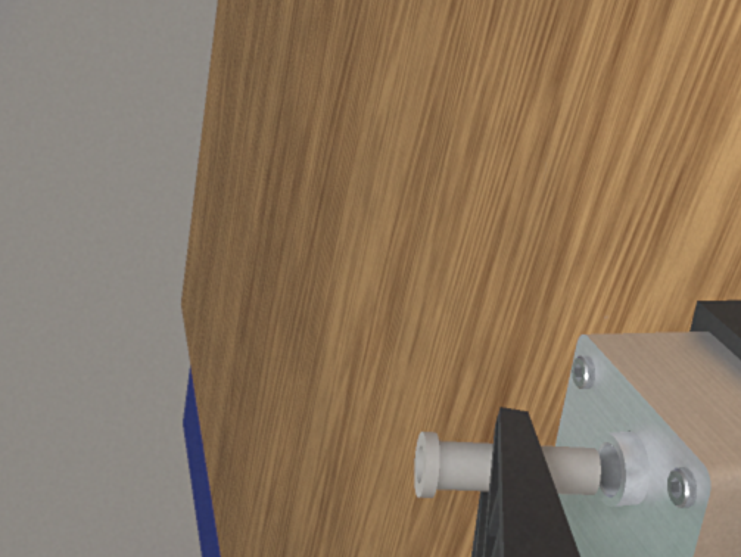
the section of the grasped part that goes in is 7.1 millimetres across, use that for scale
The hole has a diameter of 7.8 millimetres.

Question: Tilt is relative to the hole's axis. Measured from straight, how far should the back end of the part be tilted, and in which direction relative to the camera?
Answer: 9°, toward the camera
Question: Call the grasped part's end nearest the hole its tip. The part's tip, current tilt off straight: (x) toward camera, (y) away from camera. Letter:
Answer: x
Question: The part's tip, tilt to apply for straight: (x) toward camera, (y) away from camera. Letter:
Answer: y
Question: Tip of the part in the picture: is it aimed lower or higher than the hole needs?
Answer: lower
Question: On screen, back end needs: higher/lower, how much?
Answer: Lower, 6°
